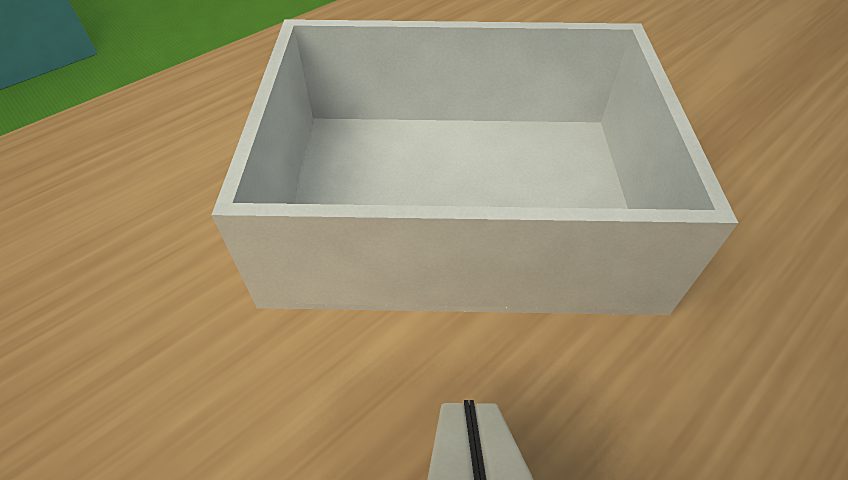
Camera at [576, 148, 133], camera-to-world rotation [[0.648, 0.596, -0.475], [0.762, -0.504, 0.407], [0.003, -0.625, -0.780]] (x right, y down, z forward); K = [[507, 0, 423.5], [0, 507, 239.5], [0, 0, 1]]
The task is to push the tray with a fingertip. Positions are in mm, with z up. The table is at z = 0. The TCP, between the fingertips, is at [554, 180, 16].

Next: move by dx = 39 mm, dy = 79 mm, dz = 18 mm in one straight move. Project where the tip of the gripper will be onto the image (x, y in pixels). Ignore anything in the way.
[842, 311]

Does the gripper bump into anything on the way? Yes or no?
No

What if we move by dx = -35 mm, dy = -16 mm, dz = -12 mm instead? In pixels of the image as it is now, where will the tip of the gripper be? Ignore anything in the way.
[330, 386]

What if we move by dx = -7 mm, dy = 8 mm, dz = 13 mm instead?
[475, 367]

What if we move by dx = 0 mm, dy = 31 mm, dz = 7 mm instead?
[563, 338]
